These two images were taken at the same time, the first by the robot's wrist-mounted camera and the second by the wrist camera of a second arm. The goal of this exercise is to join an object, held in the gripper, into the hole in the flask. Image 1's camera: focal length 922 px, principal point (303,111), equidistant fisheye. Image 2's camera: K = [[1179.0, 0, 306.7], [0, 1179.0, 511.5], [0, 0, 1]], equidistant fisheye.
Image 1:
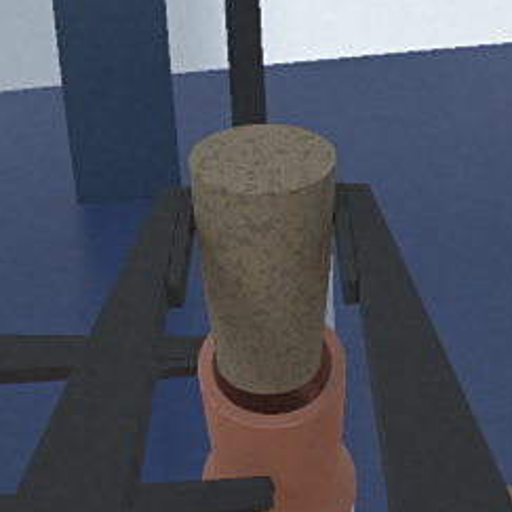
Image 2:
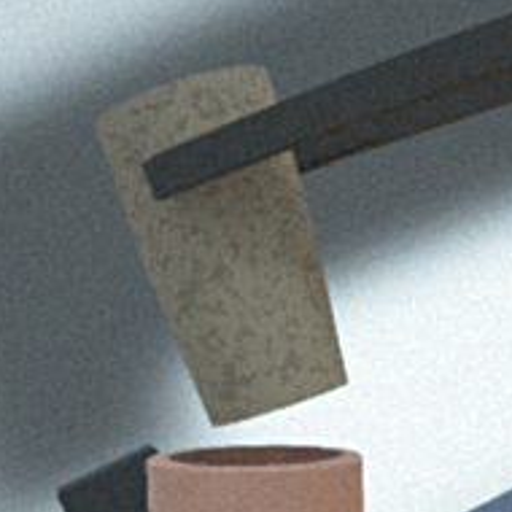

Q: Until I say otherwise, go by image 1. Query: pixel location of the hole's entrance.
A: (271,362)
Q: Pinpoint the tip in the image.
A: (268,359)
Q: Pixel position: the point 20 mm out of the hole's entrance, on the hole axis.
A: (268,303)
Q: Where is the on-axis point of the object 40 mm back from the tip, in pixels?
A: (262,175)
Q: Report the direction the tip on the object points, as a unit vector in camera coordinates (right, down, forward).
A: [0.00, 0.91, 0.43]
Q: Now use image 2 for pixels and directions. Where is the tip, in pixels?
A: (280,404)
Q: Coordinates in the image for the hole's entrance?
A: (255,455)
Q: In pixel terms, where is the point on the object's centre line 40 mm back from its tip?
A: (189,123)
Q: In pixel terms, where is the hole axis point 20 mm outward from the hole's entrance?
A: (252,306)
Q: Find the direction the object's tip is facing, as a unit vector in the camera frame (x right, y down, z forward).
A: [0.30, 0.94, 0.16]
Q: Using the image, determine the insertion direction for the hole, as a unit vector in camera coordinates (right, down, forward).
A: [0.02, 0.99, 0.16]
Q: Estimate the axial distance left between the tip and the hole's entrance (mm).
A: 7 mm
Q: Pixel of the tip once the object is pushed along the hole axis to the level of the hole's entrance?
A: (281,454)
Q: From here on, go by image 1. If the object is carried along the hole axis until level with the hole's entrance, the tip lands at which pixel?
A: (270,378)
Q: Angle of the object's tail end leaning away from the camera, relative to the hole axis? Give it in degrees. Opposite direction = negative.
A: 17
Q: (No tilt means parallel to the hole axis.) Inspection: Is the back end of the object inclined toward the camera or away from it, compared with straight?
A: The back end is inclined 17° away from the camera.
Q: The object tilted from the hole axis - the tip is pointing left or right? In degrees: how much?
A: left, 1°
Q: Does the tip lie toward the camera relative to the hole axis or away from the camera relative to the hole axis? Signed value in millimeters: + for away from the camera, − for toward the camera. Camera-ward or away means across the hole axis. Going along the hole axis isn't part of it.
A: -4
